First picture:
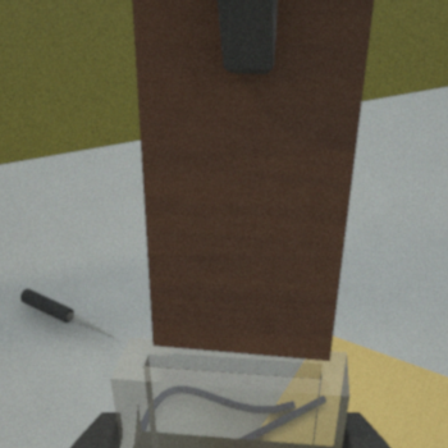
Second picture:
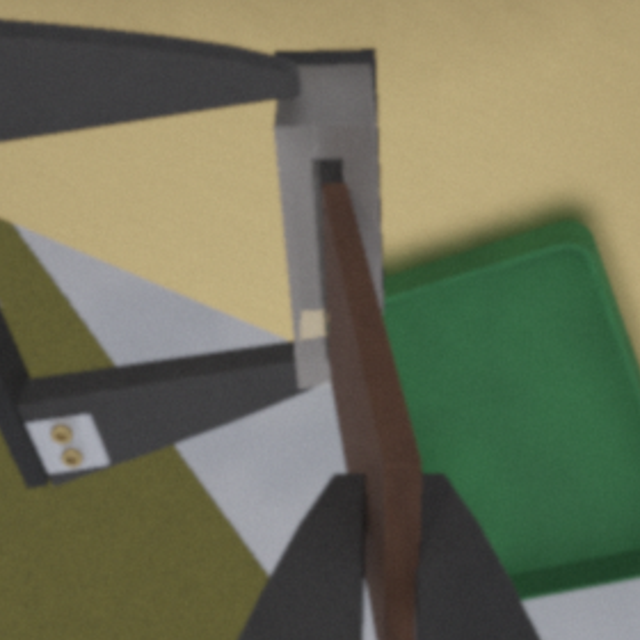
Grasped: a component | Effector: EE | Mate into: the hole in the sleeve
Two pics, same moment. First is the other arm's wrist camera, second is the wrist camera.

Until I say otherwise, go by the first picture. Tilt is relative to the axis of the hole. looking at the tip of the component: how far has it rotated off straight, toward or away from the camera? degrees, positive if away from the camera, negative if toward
-5°
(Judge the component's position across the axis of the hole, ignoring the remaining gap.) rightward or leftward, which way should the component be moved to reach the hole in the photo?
leftward
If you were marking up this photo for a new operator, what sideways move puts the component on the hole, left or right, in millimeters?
Left, 2 mm
